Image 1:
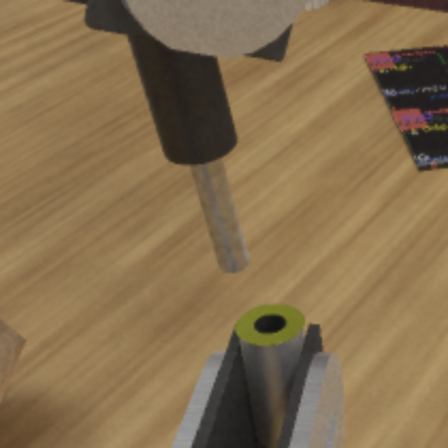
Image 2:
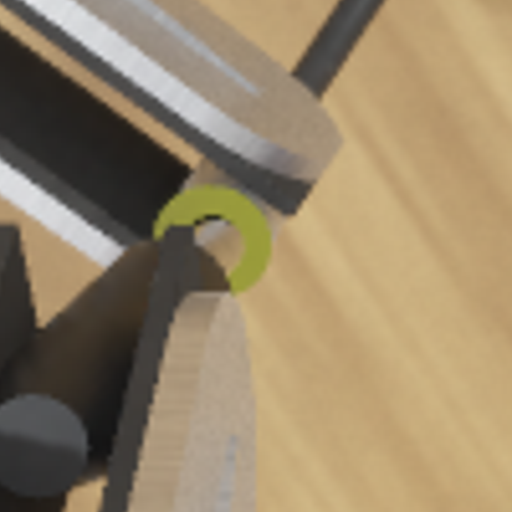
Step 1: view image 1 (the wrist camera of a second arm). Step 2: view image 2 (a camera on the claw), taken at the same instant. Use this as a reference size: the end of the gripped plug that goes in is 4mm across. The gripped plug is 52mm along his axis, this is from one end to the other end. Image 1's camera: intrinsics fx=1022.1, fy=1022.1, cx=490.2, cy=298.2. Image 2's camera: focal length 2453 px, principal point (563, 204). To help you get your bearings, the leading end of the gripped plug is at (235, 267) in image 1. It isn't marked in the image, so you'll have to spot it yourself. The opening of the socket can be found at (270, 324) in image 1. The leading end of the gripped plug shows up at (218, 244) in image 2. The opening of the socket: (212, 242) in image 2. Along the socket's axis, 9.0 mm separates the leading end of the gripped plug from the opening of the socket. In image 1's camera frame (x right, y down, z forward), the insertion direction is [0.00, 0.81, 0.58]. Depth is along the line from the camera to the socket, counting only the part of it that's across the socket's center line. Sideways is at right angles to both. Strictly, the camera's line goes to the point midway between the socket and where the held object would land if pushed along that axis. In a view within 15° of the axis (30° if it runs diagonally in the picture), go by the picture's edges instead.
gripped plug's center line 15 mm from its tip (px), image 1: (207, 167)
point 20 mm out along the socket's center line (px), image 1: (250, 192)
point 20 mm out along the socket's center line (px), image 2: (164, 328)
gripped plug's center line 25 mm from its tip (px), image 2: (145, 325)
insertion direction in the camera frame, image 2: [0.03, -0.28, 0.96]
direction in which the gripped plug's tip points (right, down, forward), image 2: [0.05, -0.19, 0.98]
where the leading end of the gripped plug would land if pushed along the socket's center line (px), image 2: (238, 209)
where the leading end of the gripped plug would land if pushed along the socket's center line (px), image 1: (245, 323)

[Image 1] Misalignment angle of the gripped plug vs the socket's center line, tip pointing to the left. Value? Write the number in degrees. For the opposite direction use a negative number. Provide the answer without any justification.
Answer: -5

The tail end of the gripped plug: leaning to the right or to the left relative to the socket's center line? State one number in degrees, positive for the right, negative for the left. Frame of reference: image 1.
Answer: -5

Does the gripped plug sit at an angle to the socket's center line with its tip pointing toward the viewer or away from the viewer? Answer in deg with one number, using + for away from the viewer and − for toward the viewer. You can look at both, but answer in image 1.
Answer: 3

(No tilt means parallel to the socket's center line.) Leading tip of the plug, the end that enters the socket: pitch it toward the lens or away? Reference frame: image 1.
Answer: Toward the lens

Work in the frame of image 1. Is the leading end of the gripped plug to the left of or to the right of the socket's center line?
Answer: left

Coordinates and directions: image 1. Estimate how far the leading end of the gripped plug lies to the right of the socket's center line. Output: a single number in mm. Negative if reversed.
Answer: -3

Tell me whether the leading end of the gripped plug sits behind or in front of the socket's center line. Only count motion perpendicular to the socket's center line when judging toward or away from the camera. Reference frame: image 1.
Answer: behind

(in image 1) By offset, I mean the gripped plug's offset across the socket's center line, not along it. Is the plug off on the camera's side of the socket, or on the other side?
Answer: the other side

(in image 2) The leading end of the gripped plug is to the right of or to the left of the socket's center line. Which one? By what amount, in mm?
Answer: 0 mm

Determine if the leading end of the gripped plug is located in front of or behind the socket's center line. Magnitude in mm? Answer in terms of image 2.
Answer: 3 mm in front
